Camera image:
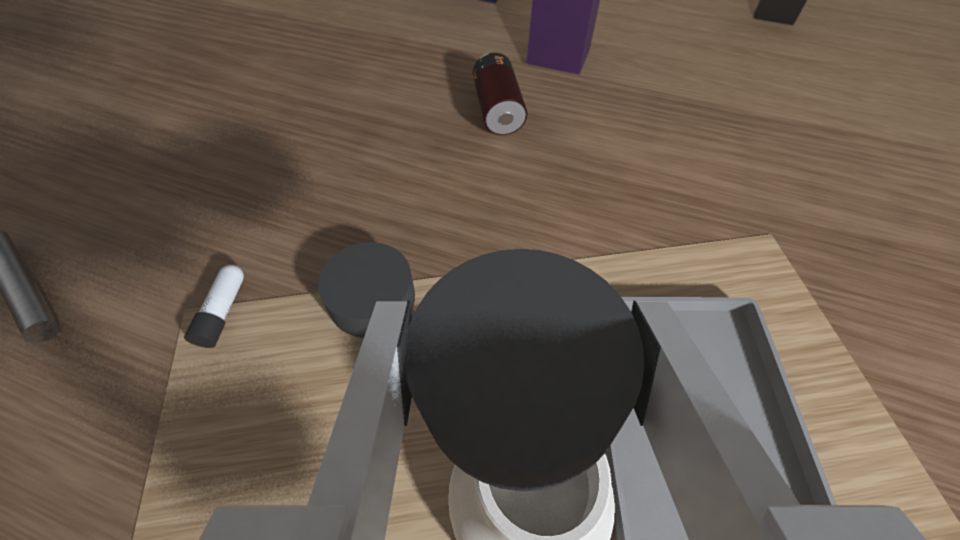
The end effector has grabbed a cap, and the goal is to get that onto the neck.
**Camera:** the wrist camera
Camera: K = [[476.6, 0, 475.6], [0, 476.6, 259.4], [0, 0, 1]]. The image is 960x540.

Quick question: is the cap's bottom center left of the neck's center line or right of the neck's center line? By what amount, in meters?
0.0125 m left

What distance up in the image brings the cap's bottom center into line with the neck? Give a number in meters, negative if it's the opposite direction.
-0.0089

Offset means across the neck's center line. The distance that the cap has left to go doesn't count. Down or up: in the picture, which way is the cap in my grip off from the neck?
up

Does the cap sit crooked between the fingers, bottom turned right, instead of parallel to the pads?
yes
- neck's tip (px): [543, 472]
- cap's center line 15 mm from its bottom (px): [521, 357]
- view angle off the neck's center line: 13 degrees
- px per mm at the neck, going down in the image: 3.0
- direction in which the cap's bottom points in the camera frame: [0.07, 0.58, 0.82]
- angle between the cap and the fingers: 63 degrees
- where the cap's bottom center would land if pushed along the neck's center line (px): [507, 446]
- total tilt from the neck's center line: 4 degrees
